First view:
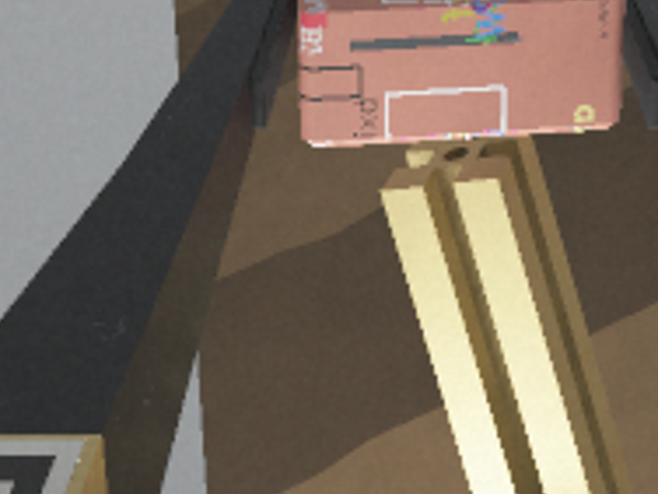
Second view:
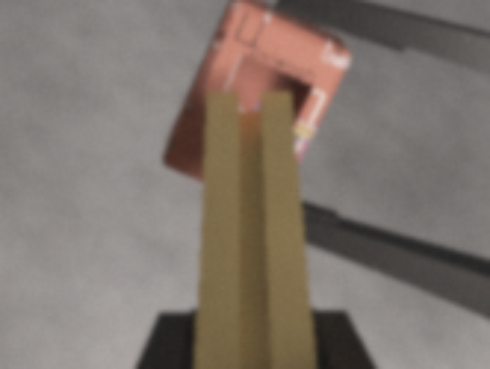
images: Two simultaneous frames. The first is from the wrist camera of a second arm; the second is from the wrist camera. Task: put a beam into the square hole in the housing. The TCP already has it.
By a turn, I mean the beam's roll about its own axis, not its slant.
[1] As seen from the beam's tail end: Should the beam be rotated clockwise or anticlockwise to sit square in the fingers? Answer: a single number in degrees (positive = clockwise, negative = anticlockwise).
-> 0.0
